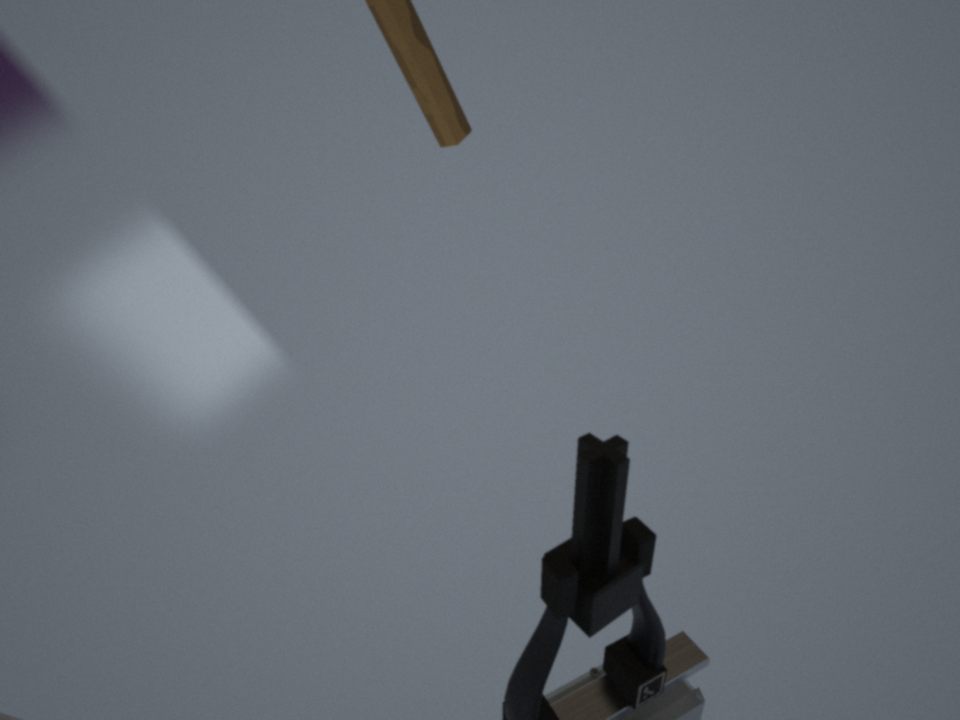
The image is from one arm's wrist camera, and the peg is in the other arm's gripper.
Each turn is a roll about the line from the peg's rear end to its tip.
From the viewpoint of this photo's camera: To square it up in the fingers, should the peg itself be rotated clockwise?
Yes

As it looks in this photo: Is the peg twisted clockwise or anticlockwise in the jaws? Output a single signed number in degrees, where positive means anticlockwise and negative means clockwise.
+8

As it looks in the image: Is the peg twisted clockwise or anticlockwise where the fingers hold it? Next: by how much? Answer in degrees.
8 degrees anticlockwise
